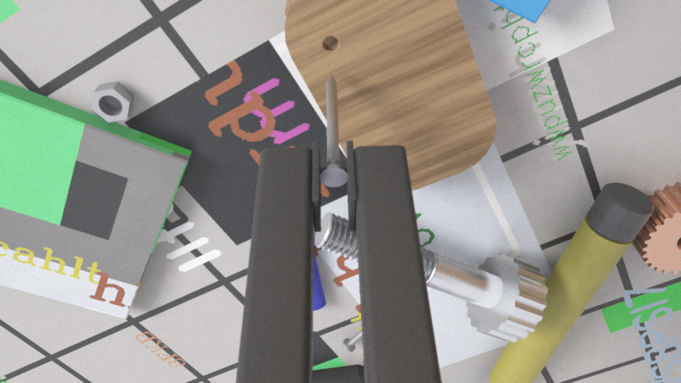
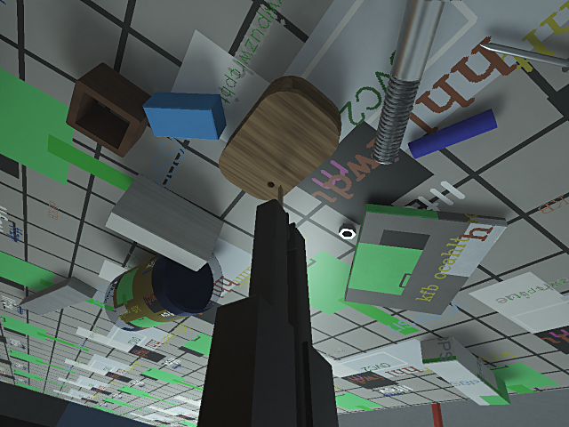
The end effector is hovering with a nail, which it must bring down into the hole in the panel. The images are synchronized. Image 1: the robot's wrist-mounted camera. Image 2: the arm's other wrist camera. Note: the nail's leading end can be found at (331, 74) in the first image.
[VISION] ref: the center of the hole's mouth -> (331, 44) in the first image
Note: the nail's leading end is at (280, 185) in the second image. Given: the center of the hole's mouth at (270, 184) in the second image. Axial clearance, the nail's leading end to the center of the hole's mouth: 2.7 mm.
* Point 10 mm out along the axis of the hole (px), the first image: (331, 60)
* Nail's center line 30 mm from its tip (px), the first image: (333, 160)
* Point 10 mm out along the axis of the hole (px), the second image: (266, 197)
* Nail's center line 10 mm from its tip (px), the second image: (280, 196)
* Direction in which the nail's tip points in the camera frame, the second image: [-0.01, -0.67, 0.75]
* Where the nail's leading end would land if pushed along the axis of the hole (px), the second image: (281, 181)
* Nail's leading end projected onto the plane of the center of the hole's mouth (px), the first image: (331, 70)

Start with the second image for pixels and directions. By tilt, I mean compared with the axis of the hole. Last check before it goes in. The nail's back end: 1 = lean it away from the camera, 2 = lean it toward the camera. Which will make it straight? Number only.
1

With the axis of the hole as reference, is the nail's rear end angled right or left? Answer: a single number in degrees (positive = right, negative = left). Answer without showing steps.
9

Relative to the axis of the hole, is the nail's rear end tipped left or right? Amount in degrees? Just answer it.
Right, 9 deg

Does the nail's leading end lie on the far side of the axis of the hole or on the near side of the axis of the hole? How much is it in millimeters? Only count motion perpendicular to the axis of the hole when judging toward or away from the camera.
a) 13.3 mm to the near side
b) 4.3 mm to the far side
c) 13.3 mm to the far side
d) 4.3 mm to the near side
d

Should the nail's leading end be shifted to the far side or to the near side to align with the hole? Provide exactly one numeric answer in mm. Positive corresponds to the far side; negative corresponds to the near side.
4.3
